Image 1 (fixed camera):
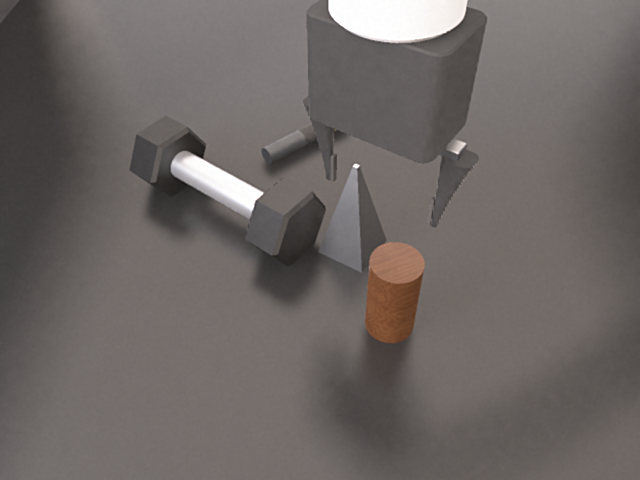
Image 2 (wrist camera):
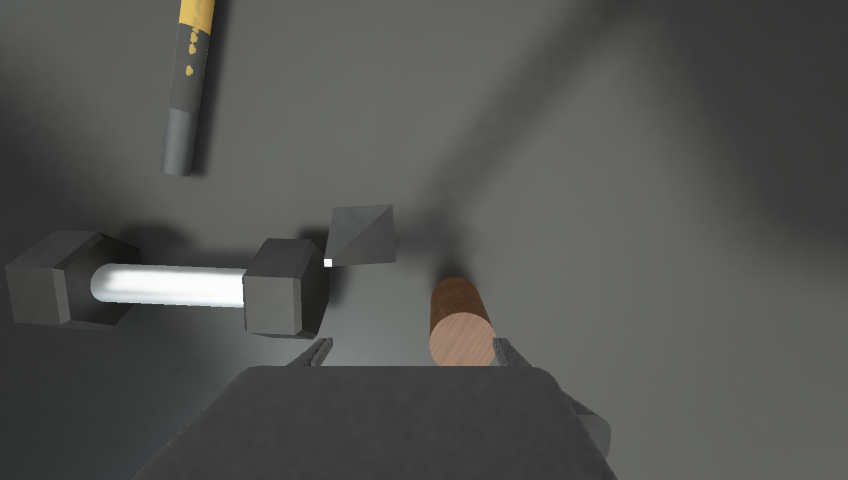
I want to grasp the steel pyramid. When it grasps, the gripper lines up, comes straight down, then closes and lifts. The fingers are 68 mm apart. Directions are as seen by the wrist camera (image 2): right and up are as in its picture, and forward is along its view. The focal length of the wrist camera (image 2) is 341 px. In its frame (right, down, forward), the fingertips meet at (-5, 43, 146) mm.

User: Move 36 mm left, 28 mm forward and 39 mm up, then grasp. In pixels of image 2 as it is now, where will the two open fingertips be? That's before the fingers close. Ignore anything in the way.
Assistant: (276, 249) and (409, 248)

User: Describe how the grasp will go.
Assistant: It's held firmly, and lifts cleanly.

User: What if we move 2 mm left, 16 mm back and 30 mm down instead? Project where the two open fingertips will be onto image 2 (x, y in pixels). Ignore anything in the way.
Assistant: (317, 432) and (496, 434)

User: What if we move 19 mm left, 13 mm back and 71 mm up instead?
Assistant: (277, 171) and (450, 168)
